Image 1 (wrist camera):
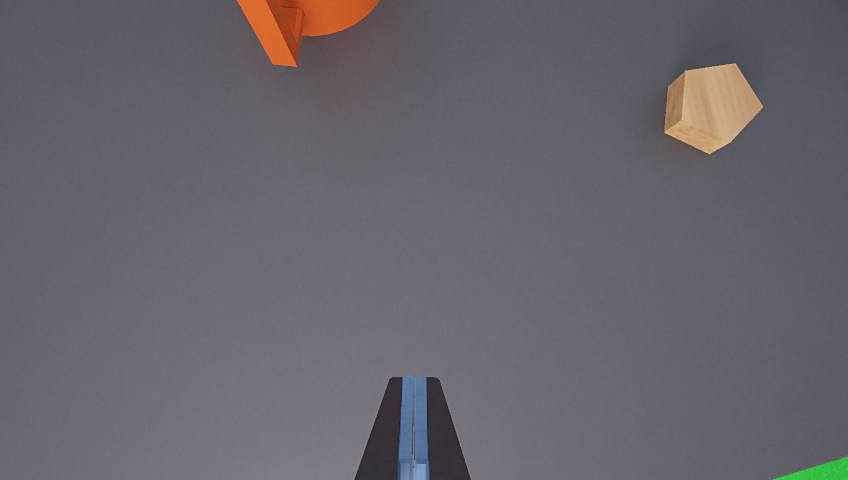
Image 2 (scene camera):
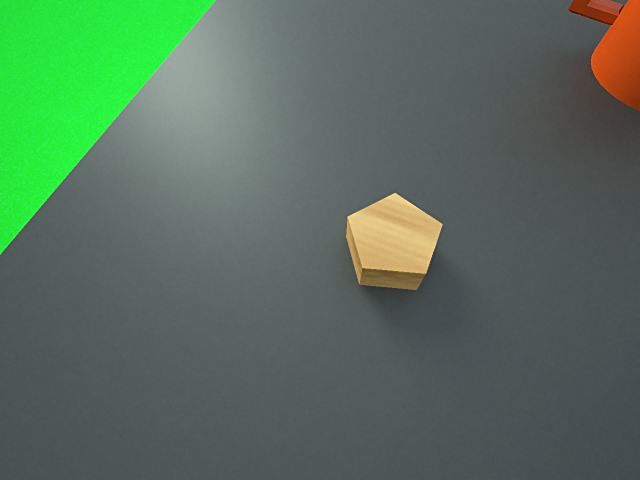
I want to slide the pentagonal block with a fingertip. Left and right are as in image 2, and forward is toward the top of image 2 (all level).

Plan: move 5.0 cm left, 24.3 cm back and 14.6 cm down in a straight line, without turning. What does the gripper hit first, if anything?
Nothing
